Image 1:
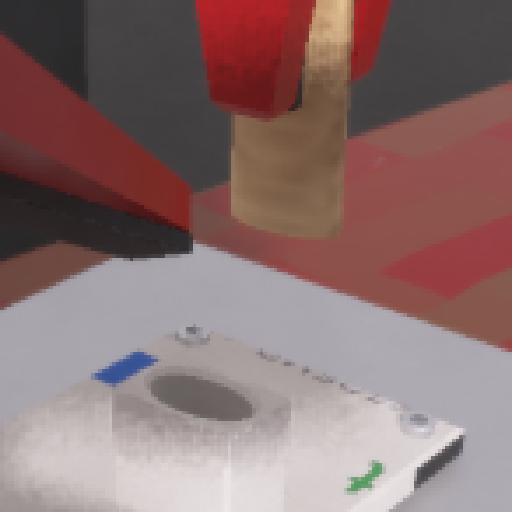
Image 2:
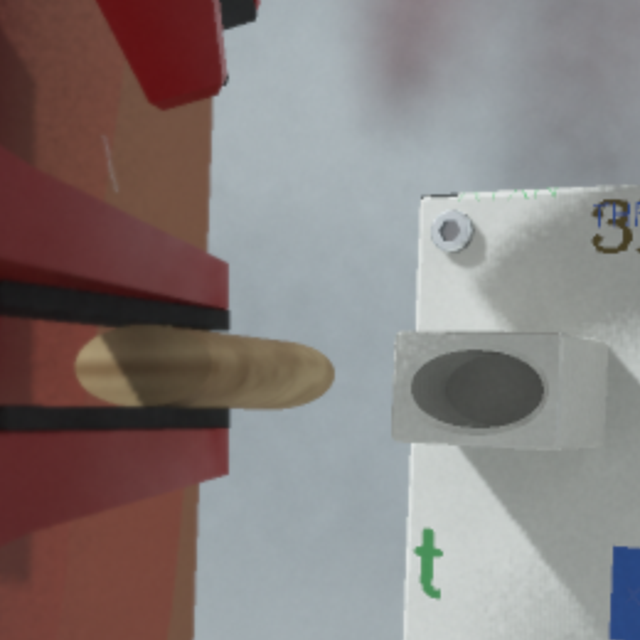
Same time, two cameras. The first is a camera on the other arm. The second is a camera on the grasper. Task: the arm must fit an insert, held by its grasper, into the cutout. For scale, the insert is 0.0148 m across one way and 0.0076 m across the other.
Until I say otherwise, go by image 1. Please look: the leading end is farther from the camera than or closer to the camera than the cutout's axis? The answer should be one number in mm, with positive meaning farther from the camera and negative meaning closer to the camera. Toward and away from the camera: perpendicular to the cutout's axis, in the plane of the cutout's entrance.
-8.0
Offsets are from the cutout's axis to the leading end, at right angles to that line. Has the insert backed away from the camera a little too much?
No
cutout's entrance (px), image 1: [201, 392]
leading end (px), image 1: [285, 221]
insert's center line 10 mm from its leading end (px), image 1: [288, 140]
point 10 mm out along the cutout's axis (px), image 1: [203, 328]
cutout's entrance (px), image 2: [473, 388]
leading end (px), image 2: [272, 375]
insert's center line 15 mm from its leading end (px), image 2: [206, 370]
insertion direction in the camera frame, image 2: [0.54, 0.00, 0.84]
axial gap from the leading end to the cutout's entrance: 29.0 mm
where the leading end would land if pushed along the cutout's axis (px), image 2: [378, 381]
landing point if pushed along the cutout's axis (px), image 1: [271, 426]
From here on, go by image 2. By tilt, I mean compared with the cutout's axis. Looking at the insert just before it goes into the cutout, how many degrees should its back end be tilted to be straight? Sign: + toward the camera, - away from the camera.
-1.8°
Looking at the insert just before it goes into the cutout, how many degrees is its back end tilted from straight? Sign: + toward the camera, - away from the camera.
+1.8°
